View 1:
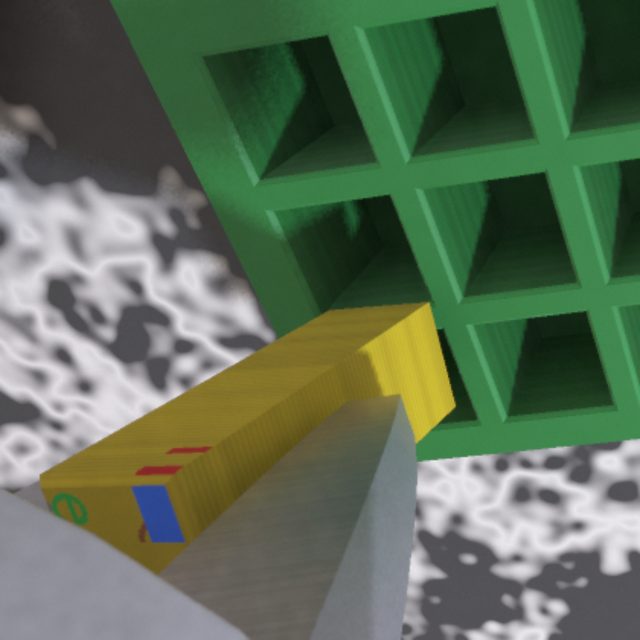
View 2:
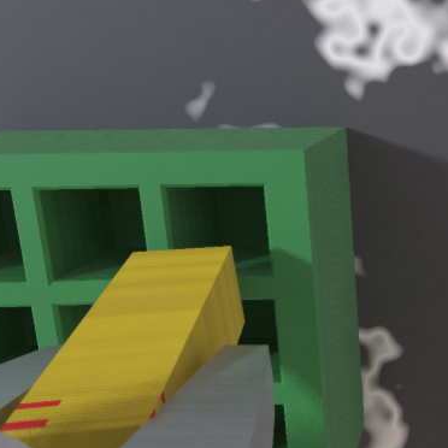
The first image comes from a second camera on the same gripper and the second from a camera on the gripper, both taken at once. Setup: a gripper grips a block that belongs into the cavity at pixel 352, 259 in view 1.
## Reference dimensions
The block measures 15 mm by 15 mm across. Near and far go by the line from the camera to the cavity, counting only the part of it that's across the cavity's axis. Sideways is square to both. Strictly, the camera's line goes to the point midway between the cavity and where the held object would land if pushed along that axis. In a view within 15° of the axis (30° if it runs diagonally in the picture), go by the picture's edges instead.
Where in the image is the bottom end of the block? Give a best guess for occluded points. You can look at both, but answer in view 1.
(396,355)
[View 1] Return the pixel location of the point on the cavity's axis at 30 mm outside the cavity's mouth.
(216,403)
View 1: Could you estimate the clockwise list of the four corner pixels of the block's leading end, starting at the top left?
(340,313), (428,306), (451,398), (366,402)
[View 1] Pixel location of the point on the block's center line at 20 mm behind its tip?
(294,430)
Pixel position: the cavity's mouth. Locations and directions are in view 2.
(230,344)
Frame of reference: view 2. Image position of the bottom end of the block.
(192,285)
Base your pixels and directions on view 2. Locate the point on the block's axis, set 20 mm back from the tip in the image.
(153,359)
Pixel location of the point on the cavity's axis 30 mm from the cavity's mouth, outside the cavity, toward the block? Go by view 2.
(150,439)
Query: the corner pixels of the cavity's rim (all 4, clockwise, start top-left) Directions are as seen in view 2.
(178,303), (272,300), (280,383), (189,387)
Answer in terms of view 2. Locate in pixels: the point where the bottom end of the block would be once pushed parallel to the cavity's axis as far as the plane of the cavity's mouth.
(203,276)
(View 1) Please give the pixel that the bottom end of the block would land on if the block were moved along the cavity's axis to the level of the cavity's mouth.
(409,336)
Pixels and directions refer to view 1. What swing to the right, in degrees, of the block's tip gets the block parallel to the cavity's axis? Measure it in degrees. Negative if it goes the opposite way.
-13
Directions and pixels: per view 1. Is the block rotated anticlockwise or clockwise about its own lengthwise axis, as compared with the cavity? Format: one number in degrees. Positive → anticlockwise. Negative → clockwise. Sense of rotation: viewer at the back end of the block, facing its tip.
0
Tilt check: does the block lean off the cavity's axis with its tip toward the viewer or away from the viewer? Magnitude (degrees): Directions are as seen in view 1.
Away, 2°
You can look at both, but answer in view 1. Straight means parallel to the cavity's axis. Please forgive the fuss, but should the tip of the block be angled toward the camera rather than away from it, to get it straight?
Yes
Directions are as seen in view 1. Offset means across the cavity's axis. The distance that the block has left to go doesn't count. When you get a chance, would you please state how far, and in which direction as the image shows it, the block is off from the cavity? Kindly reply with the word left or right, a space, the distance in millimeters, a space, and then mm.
right 12.2 mm
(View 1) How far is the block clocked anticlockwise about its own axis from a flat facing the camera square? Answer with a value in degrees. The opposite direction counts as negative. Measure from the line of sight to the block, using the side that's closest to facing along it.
-28
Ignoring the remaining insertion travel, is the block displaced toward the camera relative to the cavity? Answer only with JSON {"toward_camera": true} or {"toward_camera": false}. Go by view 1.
{"toward_camera": false}
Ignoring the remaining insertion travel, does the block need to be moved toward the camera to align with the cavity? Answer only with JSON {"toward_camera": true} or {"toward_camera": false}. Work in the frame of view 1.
{"toward_camera": true}
